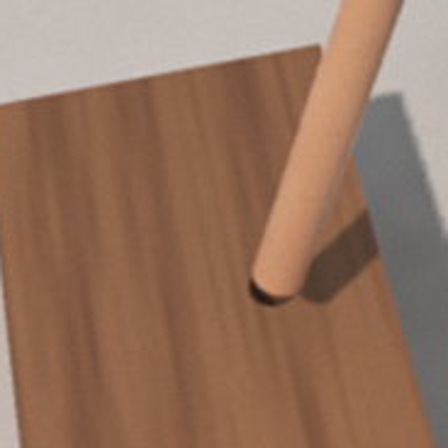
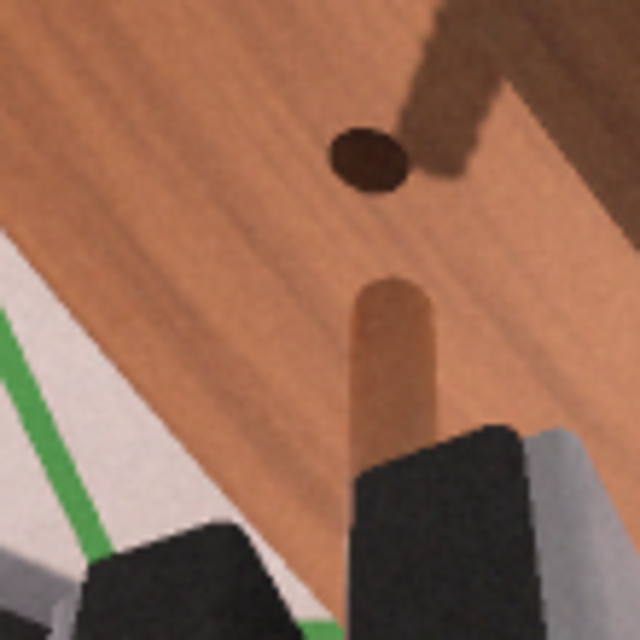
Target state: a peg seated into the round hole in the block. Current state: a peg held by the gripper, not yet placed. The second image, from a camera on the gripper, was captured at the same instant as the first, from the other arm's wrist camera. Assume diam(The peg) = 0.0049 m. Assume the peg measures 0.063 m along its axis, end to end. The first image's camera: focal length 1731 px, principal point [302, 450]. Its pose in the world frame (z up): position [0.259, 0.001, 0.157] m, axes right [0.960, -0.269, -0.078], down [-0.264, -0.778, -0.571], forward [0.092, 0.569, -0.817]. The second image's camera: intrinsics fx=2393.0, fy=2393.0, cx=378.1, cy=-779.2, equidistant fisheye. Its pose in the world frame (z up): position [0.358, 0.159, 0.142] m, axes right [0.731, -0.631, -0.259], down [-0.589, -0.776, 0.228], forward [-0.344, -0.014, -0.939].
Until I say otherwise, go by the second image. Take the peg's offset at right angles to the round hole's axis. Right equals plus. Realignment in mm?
-5.0 mm
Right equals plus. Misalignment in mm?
5.0 mm
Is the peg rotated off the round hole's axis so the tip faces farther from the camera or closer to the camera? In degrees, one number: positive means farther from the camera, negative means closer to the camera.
17.9
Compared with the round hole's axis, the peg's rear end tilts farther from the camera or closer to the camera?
closer
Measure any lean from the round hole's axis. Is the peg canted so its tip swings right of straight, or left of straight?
Left
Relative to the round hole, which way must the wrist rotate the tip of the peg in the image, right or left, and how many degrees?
Right, 9.5 degrees
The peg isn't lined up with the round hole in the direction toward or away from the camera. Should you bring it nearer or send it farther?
Nearer
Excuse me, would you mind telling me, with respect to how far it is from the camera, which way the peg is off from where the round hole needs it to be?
Too far from the camera
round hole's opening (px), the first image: [273, 286]
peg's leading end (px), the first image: [277, 279]
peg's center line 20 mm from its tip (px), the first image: [333, 113]
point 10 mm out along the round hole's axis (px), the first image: [264, 218]
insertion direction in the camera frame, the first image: [0.08, 0.57, 0.82]
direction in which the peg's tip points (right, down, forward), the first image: [-0.25, 0.64, 0.73]
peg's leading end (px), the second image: [392, 312]
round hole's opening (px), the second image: [369, 161]
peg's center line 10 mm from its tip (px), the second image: [393, 389]
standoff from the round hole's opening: 8.1 mm
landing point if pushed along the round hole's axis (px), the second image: [425, 233]
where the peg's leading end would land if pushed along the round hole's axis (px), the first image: [284, 332]
